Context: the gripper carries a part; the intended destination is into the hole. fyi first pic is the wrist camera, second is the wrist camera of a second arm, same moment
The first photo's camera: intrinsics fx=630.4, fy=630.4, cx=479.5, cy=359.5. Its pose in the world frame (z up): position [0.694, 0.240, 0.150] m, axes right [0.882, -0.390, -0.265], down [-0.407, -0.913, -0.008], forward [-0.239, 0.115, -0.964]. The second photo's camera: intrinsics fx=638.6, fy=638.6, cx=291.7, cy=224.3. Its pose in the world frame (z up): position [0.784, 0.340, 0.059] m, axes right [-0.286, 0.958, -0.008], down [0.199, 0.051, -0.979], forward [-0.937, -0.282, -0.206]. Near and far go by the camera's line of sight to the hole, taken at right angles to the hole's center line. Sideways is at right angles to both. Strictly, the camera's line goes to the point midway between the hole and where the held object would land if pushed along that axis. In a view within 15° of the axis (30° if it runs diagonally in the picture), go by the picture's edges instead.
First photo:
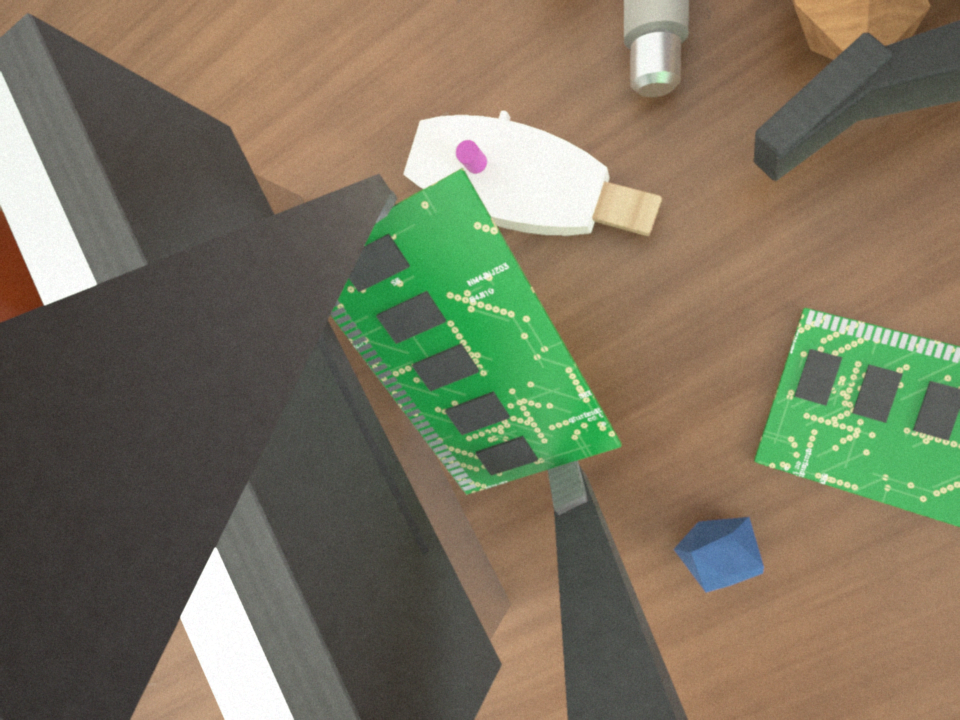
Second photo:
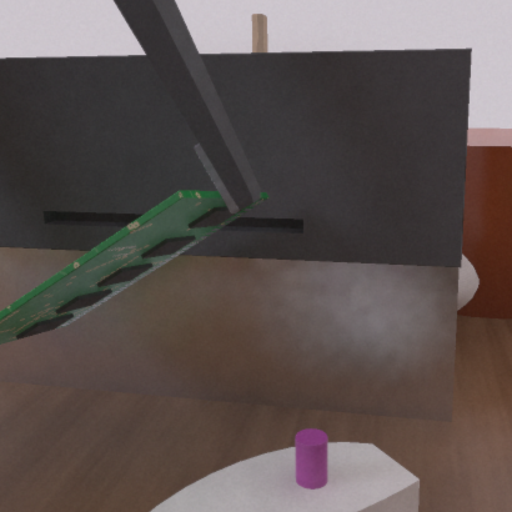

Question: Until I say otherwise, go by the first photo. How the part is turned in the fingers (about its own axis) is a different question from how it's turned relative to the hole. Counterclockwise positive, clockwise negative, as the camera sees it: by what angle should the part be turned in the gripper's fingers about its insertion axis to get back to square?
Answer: -2.6°
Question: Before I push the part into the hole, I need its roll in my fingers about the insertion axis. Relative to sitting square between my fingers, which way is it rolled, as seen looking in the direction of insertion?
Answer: Counterclockwise
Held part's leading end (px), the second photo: (160, 263)
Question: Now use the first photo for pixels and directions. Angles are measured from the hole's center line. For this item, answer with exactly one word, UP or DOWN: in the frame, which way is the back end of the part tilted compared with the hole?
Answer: DOWN
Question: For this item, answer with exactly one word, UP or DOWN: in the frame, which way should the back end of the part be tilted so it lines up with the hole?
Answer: UP
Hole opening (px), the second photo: (168, 221)
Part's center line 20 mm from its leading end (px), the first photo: (460, 359)
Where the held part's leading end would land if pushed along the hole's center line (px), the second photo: (167, 258)
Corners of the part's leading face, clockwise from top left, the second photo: (68, 318), (261, 195), (264, 200), (70, 323)
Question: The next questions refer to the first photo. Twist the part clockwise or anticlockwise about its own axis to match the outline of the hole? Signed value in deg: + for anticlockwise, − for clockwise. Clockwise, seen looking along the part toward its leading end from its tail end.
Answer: -32.5
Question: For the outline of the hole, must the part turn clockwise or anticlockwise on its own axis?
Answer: Clockwise
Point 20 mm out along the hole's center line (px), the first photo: (424, 353)
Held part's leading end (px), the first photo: (388, 389)
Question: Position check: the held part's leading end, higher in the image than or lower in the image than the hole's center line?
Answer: Lower
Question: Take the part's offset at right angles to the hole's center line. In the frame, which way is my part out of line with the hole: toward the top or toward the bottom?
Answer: bottom
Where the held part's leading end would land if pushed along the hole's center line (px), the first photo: (370, 399)
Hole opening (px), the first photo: (349, 398)
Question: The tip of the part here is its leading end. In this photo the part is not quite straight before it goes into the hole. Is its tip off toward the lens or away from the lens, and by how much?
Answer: Away from the lens, 10.6°
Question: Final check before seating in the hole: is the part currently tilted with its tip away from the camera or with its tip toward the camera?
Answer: It is tilted with its tip 10.6° away from the camera.
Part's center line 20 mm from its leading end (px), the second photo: (114, 271)
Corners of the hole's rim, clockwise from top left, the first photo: (272, 253), (282, 256), (429, 550), (423, 555)
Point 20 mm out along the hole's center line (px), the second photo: (136, 238)
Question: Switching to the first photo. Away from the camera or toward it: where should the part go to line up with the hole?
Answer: Toward it
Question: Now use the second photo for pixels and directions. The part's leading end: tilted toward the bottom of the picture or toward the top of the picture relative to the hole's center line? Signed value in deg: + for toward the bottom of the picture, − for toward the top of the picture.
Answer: 12.3
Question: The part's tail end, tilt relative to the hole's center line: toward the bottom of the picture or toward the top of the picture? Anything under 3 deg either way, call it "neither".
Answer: Up
